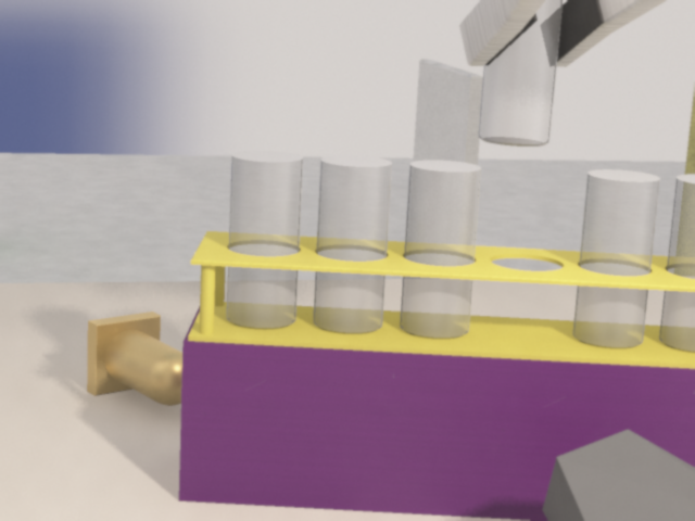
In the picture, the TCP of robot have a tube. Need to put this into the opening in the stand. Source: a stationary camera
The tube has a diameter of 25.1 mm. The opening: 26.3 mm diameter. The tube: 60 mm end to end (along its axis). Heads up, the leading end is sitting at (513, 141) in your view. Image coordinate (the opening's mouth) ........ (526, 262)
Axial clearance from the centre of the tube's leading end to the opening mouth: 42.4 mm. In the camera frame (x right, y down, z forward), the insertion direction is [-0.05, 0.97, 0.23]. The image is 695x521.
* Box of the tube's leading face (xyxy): [481, 136, 545, 146]
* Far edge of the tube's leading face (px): (514, 137)
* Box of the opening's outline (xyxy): [490, 254, 564, 271]
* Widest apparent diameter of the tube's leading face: 64 px
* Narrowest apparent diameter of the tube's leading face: 8 px
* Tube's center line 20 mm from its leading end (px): (518, 84)
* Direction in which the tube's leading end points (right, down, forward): [-0.06, 0.97, 0.22]
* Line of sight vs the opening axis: 77.3°
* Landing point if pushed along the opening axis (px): (504, 258)
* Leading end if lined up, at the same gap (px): (536, 144)
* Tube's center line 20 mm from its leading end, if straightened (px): (518, 84)
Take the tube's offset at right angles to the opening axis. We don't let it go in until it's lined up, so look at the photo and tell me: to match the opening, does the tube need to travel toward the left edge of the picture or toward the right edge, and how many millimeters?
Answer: Toward the right edge, 8 mm
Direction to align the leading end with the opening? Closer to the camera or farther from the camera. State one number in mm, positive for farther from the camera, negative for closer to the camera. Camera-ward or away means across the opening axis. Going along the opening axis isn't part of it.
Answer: -3
